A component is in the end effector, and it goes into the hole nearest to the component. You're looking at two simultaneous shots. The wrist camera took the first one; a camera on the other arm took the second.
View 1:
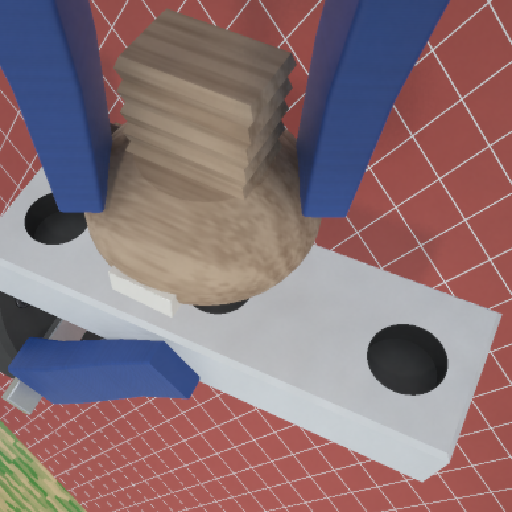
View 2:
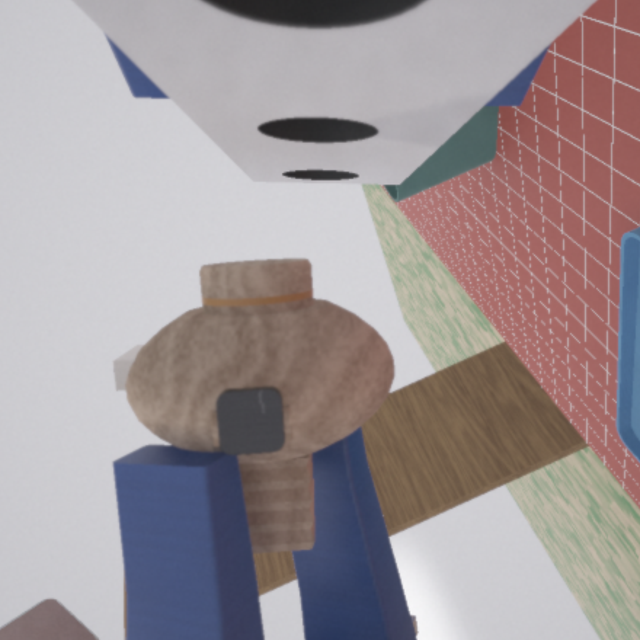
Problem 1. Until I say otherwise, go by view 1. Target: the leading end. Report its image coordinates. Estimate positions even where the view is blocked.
[202, 264]

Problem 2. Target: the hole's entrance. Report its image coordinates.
[218, 282]

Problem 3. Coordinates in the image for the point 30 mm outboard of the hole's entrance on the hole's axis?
[214, 207]

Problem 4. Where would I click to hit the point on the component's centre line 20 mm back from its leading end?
[203, 200]

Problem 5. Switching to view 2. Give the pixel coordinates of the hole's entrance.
[318, 131]

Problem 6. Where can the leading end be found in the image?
[255, 262]

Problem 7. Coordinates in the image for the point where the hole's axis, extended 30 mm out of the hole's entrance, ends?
[315, 304]

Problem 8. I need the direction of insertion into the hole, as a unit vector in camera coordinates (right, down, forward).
[0.02, -1.00, -0.09]

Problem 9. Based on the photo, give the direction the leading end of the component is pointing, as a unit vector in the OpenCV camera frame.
[-0.06, -0.99, -0.13]

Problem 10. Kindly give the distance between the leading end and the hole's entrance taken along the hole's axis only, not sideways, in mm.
23 mm

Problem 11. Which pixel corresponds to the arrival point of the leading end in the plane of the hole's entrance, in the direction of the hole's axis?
[256, 132]

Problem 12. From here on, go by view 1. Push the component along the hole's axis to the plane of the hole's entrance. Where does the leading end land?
[207, 315]

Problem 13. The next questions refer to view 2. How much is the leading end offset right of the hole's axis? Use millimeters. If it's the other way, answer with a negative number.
-11

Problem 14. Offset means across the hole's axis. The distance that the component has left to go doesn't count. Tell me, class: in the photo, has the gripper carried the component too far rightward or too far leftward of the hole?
It has carried it too far leftward.

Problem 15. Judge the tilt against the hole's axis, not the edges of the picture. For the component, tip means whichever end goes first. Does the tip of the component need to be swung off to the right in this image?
Yes.

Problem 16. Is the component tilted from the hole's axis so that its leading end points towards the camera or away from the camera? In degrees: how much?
Towards, 2 deg

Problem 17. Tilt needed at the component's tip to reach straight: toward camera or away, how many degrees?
Away, 2°

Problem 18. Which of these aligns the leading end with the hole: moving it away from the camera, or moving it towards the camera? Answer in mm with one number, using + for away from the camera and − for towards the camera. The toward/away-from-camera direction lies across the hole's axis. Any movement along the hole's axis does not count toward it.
-3
